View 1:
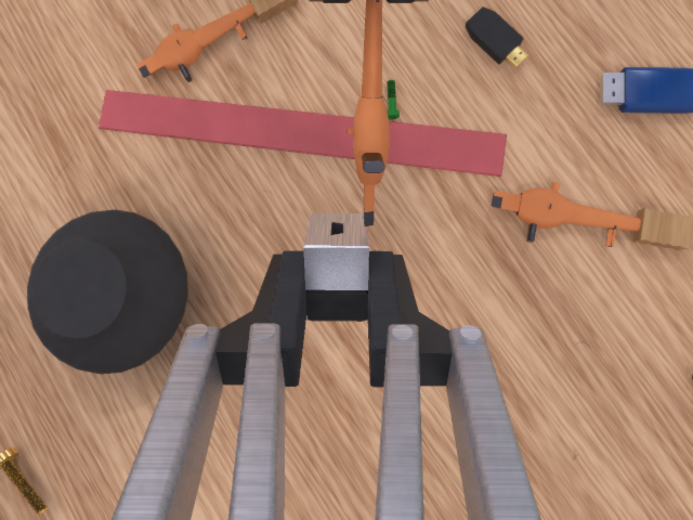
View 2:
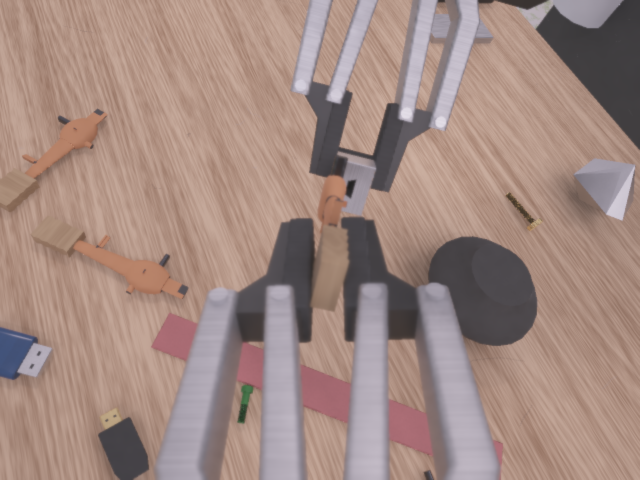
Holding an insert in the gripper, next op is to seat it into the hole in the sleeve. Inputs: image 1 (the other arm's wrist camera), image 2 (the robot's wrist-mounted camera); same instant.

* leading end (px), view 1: (368, 221)
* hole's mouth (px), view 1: (337, 228)
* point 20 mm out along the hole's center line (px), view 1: (336, 156)
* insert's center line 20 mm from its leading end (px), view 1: (370, 146)
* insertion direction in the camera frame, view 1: [0.00, 0.89, 0.47]
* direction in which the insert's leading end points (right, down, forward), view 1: [0.00, 0.89, 0.45]
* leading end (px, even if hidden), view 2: (332, 181)
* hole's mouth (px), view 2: (349, 188)
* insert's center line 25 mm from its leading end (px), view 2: (331, 202)
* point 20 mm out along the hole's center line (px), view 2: (351, 204)
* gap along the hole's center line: 3.0 mm
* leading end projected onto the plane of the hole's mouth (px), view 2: (332, 179)
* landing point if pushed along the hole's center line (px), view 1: (368, 231)

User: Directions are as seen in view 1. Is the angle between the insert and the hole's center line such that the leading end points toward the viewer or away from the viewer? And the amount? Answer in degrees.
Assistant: 1° toward

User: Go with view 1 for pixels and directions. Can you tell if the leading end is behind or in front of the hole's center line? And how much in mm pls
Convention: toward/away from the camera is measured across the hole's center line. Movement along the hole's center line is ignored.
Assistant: 2.1 mm in front

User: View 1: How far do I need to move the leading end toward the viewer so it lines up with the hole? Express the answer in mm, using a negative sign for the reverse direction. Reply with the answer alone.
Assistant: -2.1

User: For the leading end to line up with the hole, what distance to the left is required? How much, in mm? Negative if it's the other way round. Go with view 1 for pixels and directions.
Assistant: 8.3
